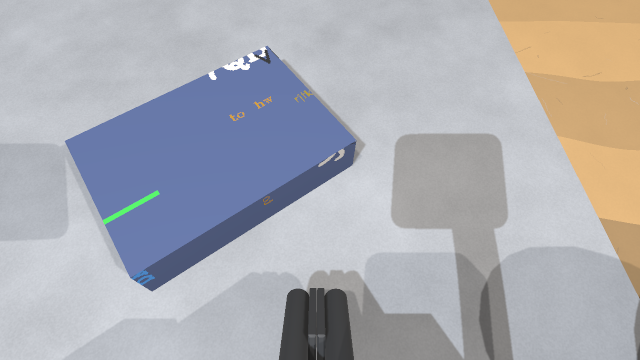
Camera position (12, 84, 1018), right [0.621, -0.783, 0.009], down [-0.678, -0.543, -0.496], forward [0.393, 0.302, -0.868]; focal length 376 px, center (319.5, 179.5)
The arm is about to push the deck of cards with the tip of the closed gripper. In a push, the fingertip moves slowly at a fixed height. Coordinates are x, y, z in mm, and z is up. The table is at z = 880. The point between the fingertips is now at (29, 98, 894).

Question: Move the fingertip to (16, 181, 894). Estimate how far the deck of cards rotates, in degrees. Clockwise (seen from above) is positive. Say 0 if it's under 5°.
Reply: 35

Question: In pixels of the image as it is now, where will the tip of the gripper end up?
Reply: (119, 197)

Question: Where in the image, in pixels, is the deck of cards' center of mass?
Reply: (216, 153)

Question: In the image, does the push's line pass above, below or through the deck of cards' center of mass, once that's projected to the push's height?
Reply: Below it
